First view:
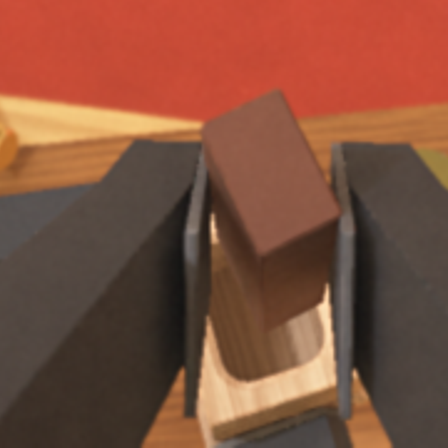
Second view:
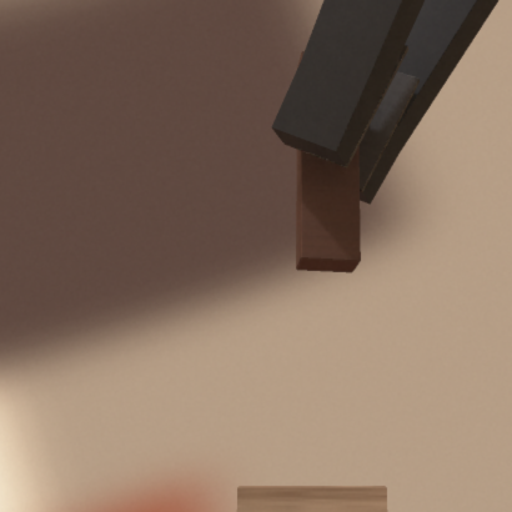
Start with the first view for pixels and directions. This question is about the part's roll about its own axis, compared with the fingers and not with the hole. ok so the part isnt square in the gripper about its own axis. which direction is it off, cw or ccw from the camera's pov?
ccw
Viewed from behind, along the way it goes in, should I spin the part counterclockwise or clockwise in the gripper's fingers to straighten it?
clockwise
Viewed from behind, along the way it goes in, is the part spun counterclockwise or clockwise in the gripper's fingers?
counterclockwise
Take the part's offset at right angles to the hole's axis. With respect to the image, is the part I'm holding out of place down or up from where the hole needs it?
down
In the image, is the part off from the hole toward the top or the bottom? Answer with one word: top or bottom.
bottom
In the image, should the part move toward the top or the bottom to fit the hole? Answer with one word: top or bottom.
top
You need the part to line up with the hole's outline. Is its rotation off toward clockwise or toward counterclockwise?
It's off toward counterclockwise.
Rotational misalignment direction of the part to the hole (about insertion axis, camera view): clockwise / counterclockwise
counterclockwise
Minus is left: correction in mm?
-1.4 mm
